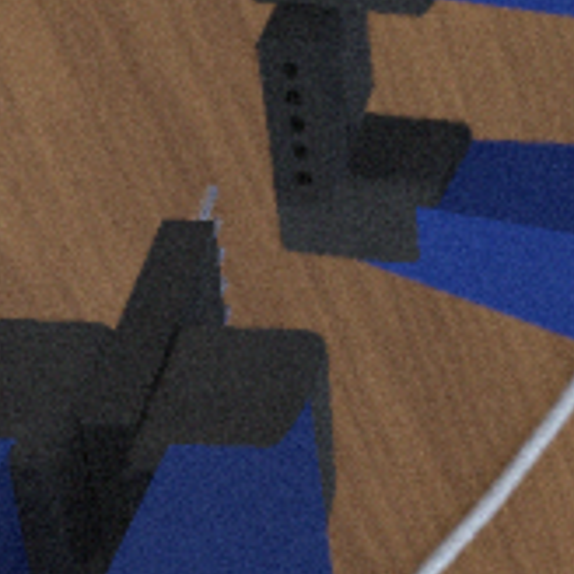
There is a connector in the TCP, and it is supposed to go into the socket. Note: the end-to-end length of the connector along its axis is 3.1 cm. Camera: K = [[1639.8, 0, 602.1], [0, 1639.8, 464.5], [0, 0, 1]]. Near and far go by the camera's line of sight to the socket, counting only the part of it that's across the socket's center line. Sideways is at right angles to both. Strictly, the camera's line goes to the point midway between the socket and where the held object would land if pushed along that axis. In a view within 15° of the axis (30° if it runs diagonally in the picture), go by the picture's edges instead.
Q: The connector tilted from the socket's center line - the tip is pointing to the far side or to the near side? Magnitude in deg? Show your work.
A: Tip at (218, 251)
30 mm back along its center line: (127, 500)
If it were straight, that would be at (106, 509)
The difference has a component of 15.4 px to the near side
At about 11.99 px/mm, that's 15.4 / 11.99 = 1.3 mm
Its tail end leans asin(1.3 / 30) = 2° that way, so its tip points to the far side
=> Far side, 2°
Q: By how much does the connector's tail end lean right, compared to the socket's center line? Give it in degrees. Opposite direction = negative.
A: 2
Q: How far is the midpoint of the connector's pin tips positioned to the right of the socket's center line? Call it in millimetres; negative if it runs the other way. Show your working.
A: Tip at (218, 251), socket at (296, 125)
Gap along the axis ≈ 20.6 mm
Pushed straight in, it lands at (273, 124)
Its miss has a component of 21.3 px left
Scale that way ≈ 12.18 px/mm
Offset = 21.3 / 12.18 = 1.7 mm
=> -1.7
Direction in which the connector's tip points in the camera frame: [0.00, -0.61, 0.80]
